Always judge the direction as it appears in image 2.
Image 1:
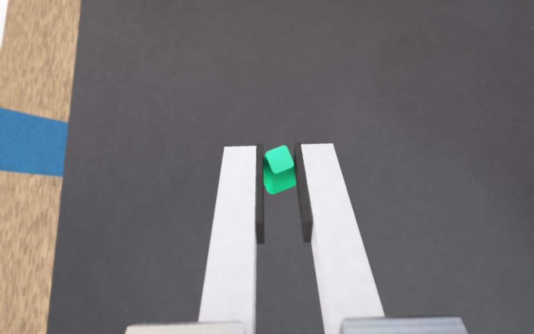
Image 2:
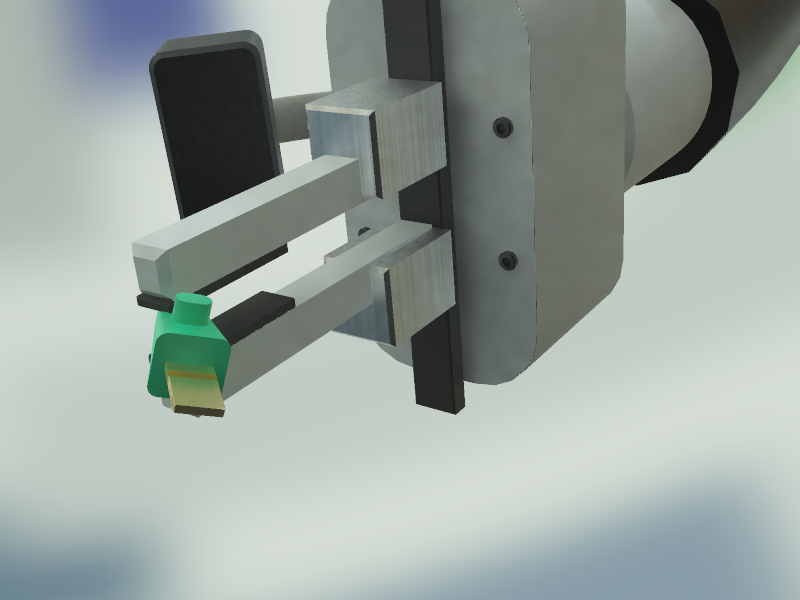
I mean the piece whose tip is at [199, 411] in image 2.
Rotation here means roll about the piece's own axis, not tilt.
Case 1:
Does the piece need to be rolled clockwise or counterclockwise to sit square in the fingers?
counterclockwise

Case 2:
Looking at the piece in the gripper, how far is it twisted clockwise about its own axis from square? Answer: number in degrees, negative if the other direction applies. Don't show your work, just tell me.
+20
